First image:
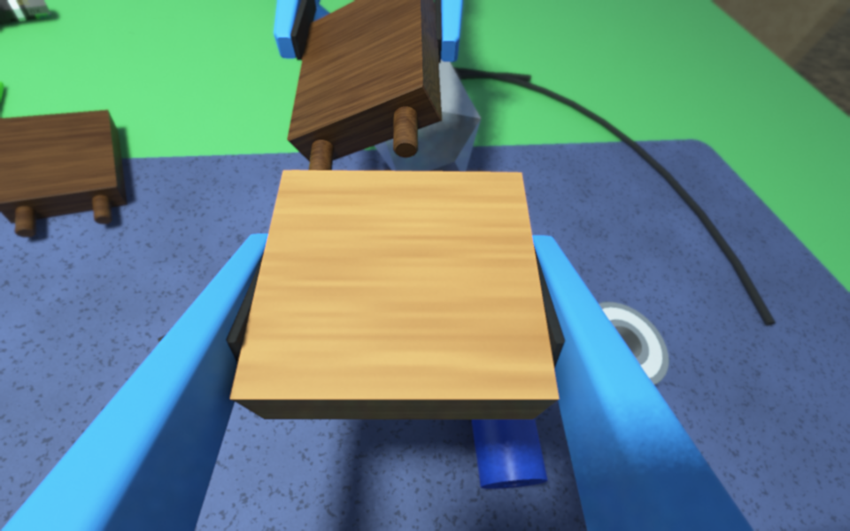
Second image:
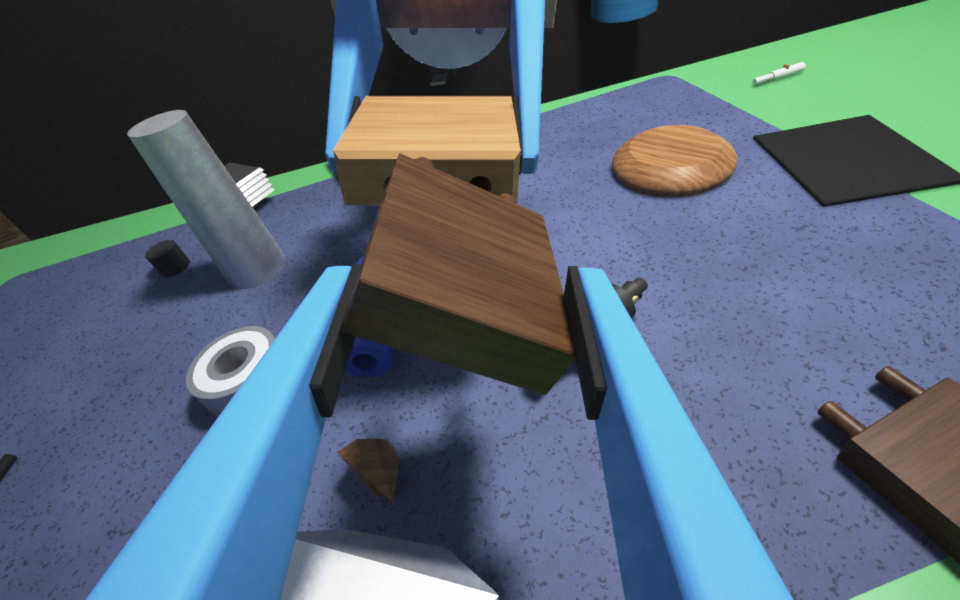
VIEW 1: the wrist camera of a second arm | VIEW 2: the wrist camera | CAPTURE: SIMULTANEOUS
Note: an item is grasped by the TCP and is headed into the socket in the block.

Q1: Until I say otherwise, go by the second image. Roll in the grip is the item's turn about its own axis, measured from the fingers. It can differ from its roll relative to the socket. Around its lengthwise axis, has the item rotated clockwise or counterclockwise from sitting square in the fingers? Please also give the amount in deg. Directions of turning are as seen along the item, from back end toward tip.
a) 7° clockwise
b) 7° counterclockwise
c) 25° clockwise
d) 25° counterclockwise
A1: c
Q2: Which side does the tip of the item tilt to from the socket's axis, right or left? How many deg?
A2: left, 1°
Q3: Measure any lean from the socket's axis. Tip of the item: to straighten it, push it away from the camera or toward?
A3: Toward
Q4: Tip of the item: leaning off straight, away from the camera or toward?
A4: Away
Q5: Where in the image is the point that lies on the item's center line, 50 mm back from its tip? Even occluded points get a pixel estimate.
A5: [463, 274]
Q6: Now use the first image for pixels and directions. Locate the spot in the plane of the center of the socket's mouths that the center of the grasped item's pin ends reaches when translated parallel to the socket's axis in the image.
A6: [358, 185]
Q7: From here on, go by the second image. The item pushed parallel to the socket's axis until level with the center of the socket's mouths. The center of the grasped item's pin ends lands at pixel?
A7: [465, 175]
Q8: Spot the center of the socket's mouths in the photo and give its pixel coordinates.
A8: [437, 186]
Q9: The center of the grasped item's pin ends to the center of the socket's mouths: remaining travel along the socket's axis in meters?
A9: 0.0070 m
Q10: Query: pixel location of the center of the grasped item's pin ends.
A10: [464, 185]
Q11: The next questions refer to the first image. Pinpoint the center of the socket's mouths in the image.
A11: [393, 195]
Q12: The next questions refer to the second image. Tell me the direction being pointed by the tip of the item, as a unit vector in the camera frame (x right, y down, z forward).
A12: [-0.02, -0.62, 0.79]
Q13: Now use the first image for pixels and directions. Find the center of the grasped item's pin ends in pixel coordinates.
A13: [360, 166]
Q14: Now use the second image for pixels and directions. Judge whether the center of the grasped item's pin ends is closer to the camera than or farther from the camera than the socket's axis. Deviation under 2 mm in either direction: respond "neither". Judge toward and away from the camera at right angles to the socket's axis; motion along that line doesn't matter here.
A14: closer
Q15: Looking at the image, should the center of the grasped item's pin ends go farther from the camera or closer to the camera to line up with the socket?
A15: farther
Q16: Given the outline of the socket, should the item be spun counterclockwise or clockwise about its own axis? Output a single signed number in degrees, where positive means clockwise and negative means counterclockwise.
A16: -25
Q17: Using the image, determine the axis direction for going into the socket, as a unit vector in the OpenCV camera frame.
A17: [0.00, -0.64, 0.77]
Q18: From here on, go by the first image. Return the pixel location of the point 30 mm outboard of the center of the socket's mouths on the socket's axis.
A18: [397, 123]
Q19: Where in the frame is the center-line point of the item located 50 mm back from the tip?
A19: [368, 55]
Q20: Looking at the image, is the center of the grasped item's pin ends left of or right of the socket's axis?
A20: left
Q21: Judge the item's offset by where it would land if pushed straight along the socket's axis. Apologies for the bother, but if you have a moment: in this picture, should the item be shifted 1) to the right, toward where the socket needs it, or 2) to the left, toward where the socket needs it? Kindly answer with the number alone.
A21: 1
